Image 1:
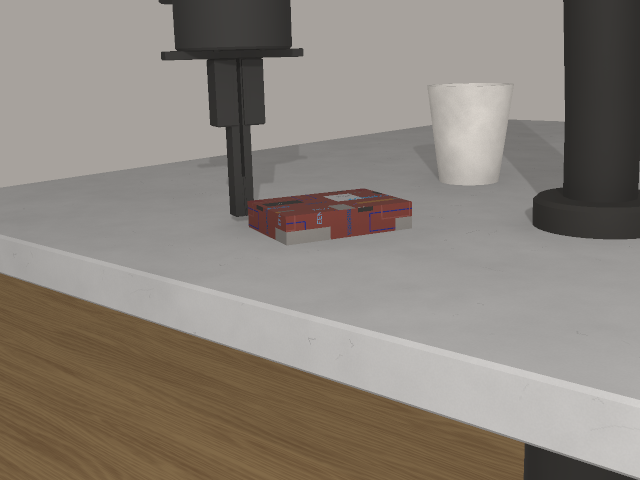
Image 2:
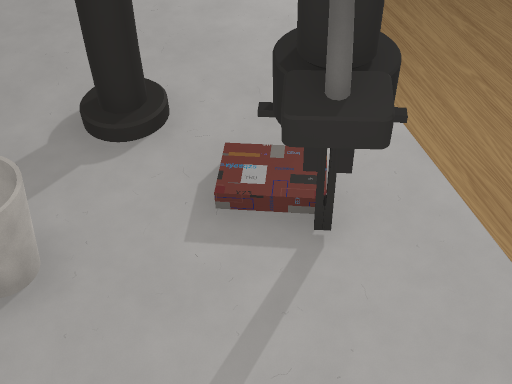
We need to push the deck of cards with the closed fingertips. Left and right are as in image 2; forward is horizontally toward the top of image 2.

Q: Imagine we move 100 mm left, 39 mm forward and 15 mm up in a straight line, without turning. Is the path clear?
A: No
